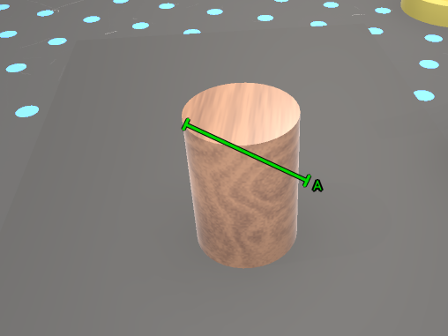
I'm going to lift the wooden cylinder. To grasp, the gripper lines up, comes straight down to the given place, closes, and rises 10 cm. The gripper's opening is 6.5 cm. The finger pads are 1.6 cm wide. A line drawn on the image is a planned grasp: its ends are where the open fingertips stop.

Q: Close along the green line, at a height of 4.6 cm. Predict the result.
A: It's held firmly, and lifts cleanly.
